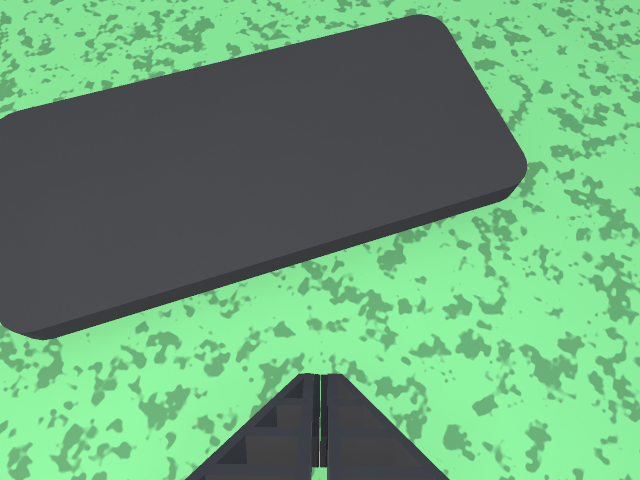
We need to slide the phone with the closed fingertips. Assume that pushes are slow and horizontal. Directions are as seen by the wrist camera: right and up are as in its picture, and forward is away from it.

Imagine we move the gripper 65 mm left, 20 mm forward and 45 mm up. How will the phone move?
It slides, and turns clockwise by about 20° (seen from above).

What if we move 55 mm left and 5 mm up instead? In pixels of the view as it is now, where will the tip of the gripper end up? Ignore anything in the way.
(110, 369)

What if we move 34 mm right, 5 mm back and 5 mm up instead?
(454, 374)
